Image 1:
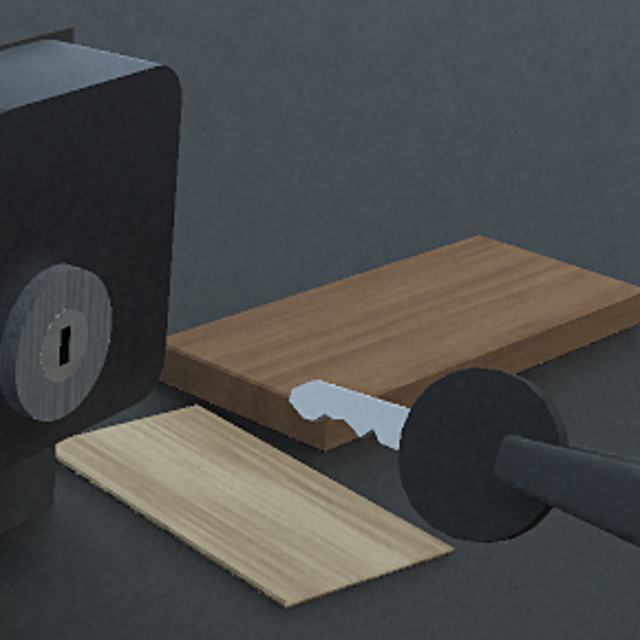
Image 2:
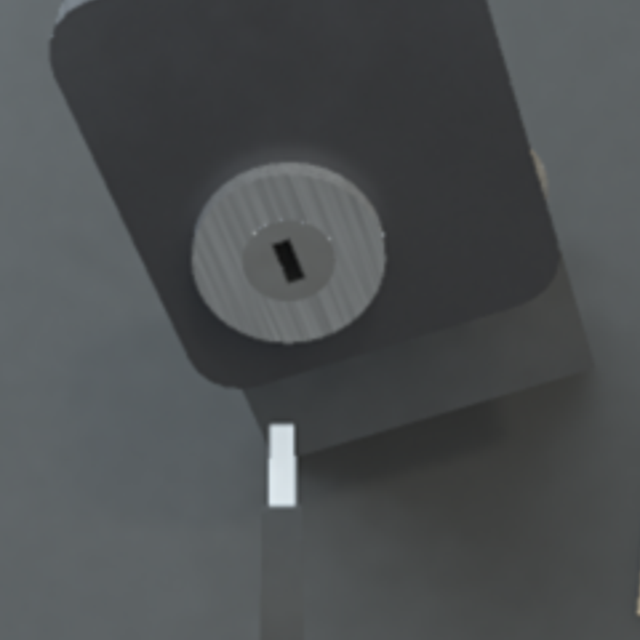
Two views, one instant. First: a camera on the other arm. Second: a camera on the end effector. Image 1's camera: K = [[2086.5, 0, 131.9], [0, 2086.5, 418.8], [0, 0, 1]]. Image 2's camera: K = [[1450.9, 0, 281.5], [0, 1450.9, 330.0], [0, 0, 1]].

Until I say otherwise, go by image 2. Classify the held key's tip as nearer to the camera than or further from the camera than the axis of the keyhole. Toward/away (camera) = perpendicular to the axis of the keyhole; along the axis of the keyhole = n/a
nearer

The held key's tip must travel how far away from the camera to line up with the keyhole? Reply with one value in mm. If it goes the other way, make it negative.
+3.8

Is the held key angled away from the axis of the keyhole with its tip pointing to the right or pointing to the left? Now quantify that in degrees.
right, 1 degree

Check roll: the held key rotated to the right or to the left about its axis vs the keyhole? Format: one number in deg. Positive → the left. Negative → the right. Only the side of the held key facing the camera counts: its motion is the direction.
-20

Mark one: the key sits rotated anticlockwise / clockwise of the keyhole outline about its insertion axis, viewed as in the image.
clockwise

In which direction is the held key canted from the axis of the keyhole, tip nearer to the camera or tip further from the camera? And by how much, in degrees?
0 degrees

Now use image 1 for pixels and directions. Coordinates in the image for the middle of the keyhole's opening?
(64, 345)

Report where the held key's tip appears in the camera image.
(294, 395)

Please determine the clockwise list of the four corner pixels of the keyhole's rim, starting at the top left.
(60, 329), (70, 325), (68, 362), (59, 366)

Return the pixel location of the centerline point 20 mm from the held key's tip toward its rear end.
(413, 433)

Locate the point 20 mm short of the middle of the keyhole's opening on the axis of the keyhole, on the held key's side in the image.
(168, 379)

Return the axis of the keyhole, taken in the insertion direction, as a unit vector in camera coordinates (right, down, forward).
[-0.81, -0.28, 0.52]

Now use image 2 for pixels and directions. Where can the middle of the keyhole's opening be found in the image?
(288, 261)

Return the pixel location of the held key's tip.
(282, 433)

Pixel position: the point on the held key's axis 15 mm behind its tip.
(282, 527)

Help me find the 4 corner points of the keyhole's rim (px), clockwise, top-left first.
(271, 244), (289, 238), (306, 278), (287, 284)

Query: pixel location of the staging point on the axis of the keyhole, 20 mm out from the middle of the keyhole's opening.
(292, 345)

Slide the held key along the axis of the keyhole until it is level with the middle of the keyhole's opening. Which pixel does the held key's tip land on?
(276, 235)

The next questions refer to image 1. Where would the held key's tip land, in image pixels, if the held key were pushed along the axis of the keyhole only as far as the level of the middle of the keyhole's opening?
(65, 322)

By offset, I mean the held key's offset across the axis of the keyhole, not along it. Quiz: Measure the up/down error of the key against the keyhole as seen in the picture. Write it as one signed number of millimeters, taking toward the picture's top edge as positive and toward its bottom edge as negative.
+3.6 mm

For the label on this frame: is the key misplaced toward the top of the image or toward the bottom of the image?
Top
